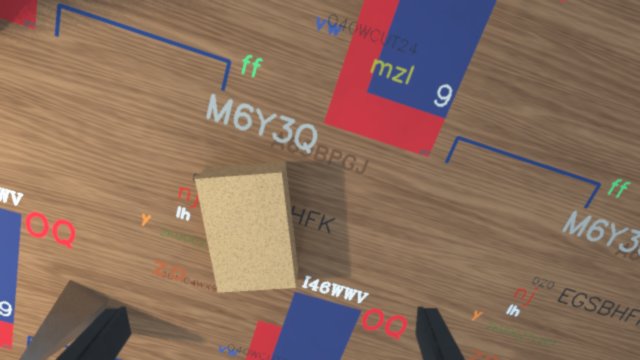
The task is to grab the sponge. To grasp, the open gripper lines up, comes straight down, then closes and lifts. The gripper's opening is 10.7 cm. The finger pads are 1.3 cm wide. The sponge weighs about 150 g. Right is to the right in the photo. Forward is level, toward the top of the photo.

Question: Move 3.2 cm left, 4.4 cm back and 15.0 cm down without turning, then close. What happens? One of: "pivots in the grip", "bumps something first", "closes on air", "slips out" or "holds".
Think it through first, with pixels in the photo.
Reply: Open fingertips: (189, 236) and (327, 235)
Their height above the table: 3.3 cm
Way in: clear.
Between the pads: nothing. They close 0.5 cm short of it.
Answer: closes on air

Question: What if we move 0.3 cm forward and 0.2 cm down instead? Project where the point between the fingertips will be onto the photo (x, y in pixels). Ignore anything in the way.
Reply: (272, 310)

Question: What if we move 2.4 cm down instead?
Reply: (279, 282)
